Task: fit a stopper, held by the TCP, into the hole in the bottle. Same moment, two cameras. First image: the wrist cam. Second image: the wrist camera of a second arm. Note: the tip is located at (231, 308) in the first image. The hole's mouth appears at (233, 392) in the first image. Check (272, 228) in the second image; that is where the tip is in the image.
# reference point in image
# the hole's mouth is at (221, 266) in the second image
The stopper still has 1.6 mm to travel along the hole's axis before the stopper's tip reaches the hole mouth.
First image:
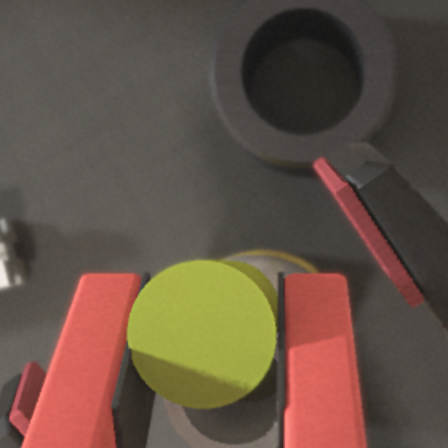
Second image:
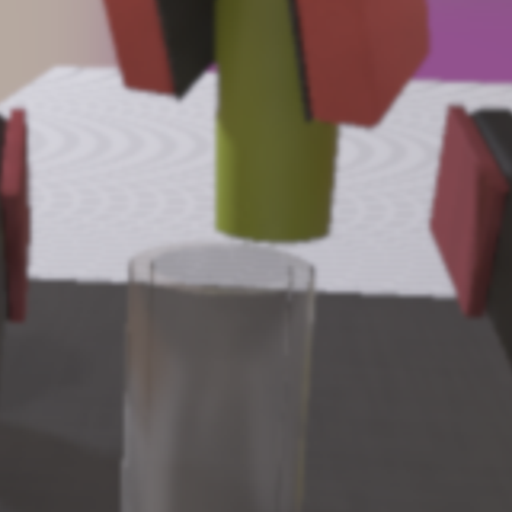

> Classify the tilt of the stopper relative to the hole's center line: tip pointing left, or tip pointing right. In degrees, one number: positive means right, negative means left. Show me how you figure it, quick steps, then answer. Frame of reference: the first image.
Tip at (231, 308)
30 mm back along its center line: (208, 329)
If it were straight, that would be at (208, 329)
The difference has a component of 0.0 px right
At about 9.22 px/mm, that's 0.0 / 9.22 = 0.0 mm
Its rear end leans asin(0.0 / 30) = 0° that way
Final answer: 0
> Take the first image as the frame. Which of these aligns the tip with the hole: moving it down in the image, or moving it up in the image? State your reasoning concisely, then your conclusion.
Tip at (231, 308), hole at (233, 392)
Gap along the axis ≈ 1.6 mm
Pushed straight in, it lands at (232, 307)
Its miss has a component of 84.5 px up in the image
Scale that way ≈ 7.05 px/mm
Offset = 84.5 / 7.05 = 12.0 mm
Final answer: down
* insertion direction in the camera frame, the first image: [0.03, -0.10, 0.99]
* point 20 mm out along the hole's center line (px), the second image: (229, 80)
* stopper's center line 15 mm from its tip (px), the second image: (278, 98)
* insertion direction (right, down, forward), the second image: [-0.02, 0.97, 0.25]
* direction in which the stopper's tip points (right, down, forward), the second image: [-0.02, 0.97, 0.25]
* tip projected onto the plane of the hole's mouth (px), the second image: (271, 242)
